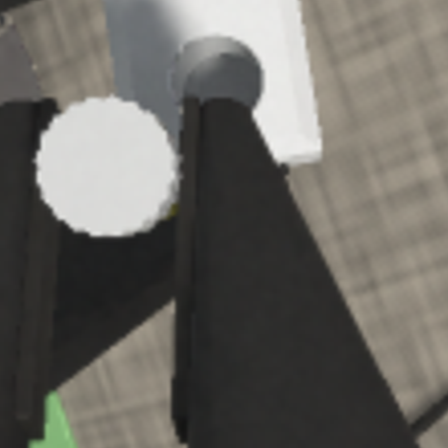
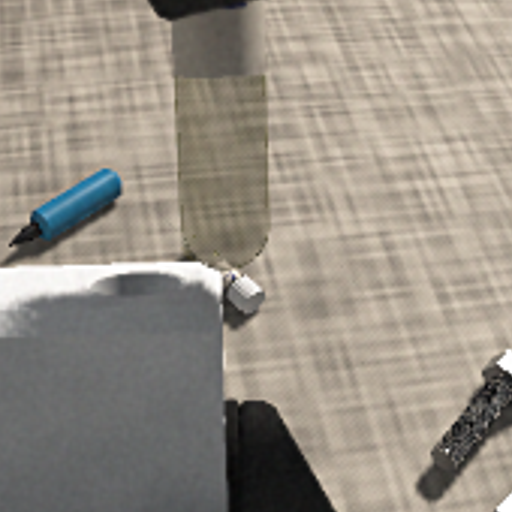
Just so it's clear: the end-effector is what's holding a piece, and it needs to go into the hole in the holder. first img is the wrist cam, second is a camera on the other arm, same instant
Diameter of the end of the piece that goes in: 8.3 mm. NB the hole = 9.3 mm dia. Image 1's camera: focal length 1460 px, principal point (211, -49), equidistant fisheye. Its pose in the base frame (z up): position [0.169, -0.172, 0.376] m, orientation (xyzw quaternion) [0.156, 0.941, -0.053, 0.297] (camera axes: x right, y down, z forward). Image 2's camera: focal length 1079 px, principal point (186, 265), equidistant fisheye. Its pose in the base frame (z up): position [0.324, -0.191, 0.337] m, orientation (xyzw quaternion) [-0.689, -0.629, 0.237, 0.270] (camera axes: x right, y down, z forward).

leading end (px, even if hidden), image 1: (154, 180)
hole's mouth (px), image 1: (216, 80)
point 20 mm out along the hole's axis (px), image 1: (204, 58)
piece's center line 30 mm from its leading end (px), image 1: (116, 169)
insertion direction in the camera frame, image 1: [0.06, 0.18, 0.98]
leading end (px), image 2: (226, 268)
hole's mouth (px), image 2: (135, 282)
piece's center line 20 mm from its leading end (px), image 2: (219, 53)
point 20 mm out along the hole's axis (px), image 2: (125, 84)
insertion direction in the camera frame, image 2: [0.04, 0.97, 0.26]
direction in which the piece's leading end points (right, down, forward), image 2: [0.04, 0.97, 0.26]
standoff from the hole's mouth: 3.1 mm
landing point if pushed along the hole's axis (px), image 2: (227, 300)
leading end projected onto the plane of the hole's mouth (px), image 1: (157, 181)
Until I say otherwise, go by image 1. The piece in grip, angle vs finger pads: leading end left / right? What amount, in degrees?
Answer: 0.0 degrees
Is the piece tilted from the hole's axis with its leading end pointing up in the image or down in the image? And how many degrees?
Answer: 0.0 degrees
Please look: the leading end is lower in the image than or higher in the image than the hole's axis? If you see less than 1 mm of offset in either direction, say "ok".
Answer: lower
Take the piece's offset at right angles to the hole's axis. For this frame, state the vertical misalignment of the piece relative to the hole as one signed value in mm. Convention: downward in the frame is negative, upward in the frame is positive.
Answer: -10.2 mm
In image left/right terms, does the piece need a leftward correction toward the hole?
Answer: No
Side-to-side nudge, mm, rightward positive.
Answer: 6.0 mm
